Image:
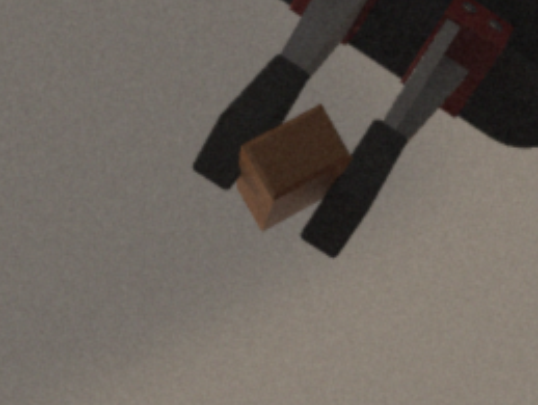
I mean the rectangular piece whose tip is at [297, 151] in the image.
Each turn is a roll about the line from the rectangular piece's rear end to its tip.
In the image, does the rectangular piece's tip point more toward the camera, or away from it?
toward
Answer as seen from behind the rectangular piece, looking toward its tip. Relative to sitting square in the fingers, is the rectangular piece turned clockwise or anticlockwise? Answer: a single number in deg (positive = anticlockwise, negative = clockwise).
27.9
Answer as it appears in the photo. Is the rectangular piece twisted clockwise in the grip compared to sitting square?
yes
